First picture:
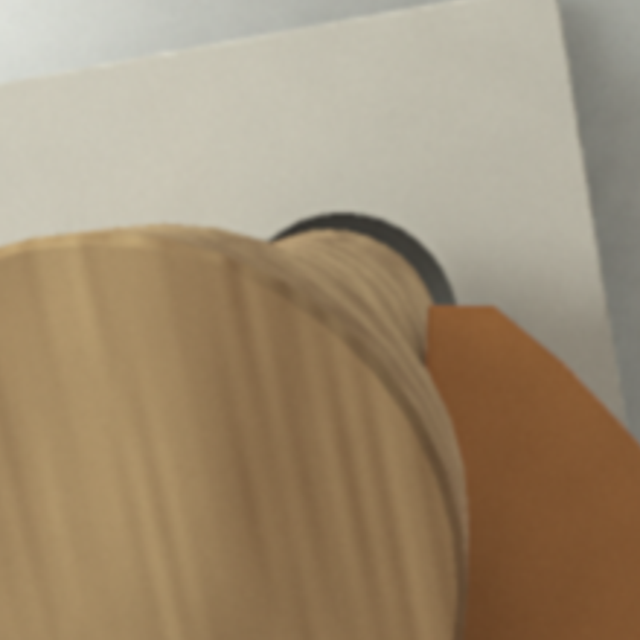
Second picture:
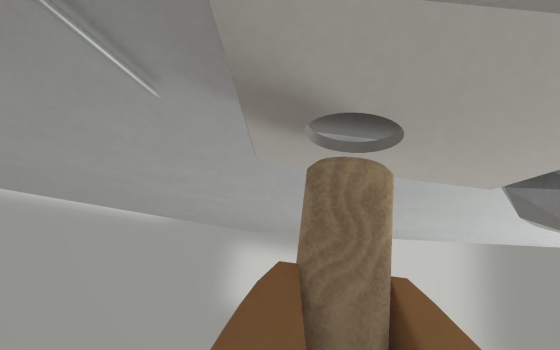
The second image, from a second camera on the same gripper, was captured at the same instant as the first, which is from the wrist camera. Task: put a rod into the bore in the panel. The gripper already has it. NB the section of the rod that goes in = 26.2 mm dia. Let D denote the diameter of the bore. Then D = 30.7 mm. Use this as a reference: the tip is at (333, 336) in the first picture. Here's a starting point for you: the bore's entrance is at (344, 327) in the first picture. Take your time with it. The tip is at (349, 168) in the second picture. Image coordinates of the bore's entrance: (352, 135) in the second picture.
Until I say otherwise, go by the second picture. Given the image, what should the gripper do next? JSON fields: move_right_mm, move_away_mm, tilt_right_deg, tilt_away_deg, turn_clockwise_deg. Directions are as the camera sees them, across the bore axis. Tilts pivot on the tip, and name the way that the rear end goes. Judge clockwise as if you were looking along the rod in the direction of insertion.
{"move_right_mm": 0.1, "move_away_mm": -0.4, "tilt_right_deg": 0, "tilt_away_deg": 0, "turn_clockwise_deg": 0}
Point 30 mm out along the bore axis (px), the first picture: (310, 368)
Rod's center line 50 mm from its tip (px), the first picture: (242, 440)
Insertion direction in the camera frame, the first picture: [-0.01, -0.12, 0.99]
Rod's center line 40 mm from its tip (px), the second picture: (338, 306)
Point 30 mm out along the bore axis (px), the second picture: (344, 229)
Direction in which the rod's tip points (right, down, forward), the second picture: [0.13, -0.96, 0.25]
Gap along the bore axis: 11.1 mm
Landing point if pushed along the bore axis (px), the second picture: (351, 136)
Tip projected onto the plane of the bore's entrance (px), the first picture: (343, 324)
